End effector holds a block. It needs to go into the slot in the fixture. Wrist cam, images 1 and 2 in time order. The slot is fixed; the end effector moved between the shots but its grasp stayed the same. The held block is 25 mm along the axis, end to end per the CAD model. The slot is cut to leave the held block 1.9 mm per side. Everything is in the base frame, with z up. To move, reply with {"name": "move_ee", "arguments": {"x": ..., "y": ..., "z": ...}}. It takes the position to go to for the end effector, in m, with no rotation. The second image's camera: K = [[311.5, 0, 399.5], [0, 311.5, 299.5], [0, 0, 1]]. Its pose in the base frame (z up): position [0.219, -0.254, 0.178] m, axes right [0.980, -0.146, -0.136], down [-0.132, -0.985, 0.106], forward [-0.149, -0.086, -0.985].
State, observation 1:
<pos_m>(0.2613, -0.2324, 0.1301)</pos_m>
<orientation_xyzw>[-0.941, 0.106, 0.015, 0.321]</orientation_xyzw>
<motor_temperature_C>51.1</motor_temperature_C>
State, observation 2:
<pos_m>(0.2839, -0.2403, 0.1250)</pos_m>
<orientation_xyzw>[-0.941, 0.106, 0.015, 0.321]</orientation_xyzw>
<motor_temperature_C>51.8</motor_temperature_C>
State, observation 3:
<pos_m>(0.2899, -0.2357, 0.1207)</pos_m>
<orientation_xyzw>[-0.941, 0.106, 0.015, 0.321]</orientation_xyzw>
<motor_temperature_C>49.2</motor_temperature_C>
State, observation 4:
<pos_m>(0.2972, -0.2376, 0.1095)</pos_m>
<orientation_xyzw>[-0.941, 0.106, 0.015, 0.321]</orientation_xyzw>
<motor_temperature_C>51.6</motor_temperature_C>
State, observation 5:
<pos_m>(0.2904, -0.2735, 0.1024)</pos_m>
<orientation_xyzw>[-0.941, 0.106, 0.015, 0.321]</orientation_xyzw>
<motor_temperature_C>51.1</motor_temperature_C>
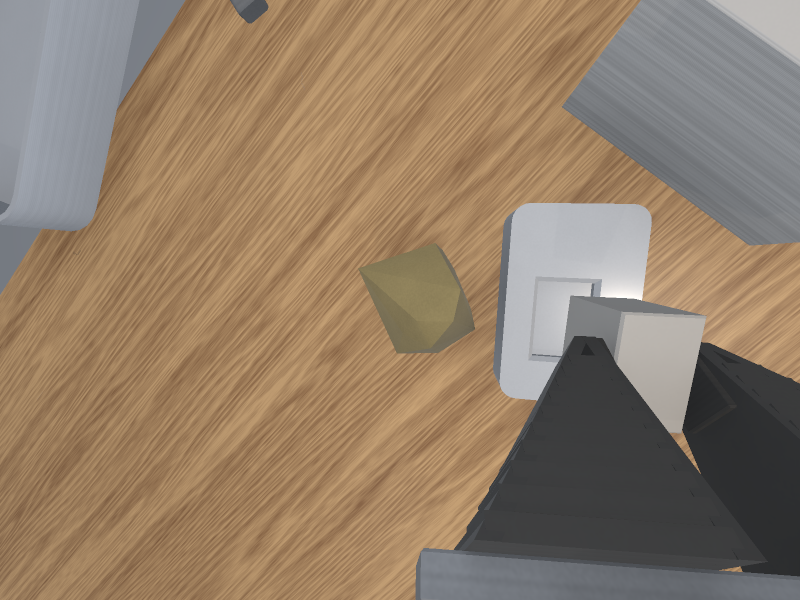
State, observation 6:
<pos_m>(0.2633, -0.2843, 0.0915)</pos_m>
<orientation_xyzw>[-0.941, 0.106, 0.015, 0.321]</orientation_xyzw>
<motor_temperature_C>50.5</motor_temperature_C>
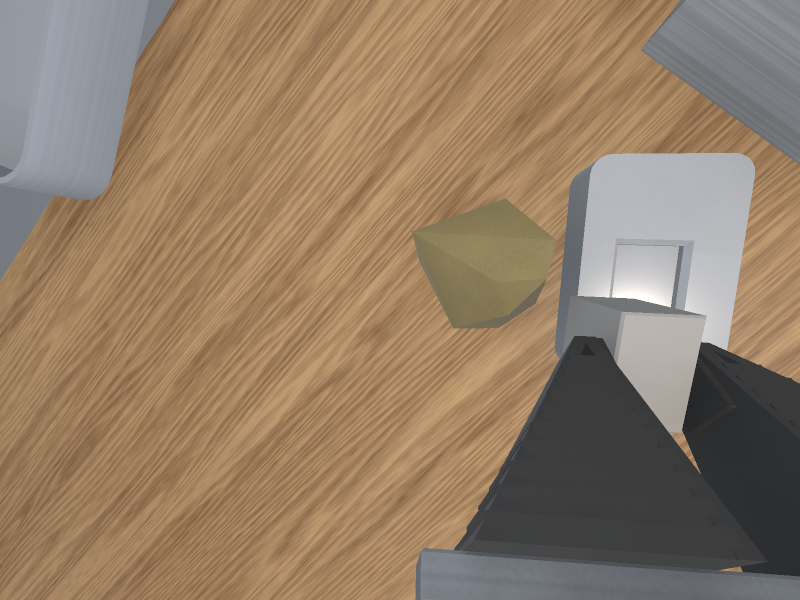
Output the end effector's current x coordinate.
0.2633 m
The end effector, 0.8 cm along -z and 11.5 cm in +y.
{"name": "move_ee", "arguments": {"x": 0.2633, "y": -0.1693, "z": 0.0835}}
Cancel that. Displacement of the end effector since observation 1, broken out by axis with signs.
(0.0020, -0.0519, -0.0386)
